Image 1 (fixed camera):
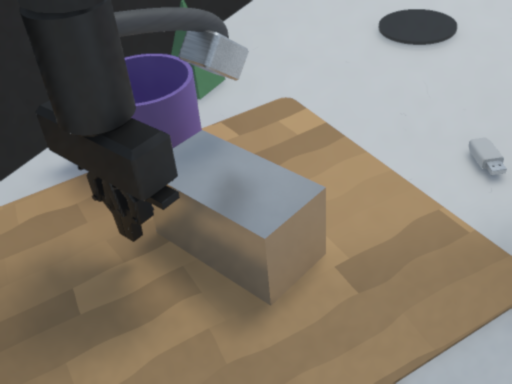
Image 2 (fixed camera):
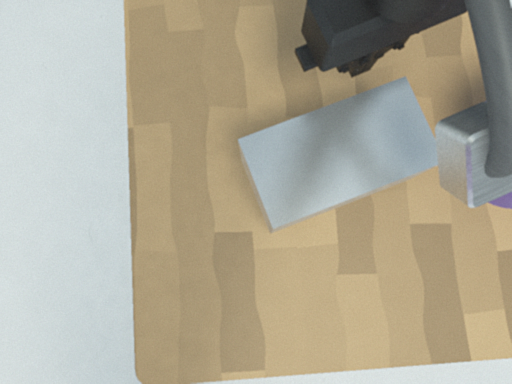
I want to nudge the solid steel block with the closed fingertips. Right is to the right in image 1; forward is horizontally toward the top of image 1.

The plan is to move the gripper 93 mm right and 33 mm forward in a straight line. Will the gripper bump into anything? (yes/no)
yes
